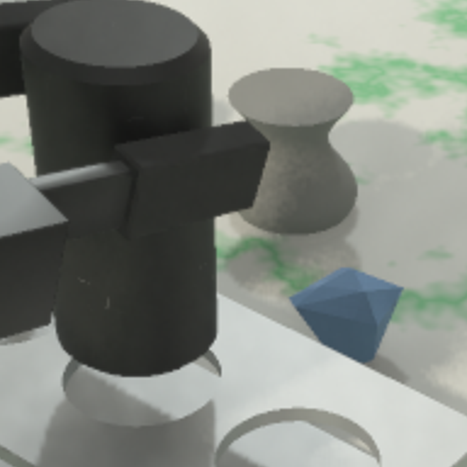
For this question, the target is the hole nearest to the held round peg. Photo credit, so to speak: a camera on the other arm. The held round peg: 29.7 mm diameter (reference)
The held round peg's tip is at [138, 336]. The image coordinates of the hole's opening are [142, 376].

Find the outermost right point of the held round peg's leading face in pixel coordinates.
[206, 332]
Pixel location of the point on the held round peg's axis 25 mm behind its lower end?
[129, 219]
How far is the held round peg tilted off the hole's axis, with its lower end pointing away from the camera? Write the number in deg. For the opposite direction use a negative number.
0
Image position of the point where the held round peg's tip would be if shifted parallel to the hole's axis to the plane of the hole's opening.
[143, 376]
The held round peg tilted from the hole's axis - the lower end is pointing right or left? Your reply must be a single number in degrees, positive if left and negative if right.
2
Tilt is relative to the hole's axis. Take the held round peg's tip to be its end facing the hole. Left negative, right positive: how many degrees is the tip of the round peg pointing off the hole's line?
-2°
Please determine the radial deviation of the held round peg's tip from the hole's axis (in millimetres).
0.2
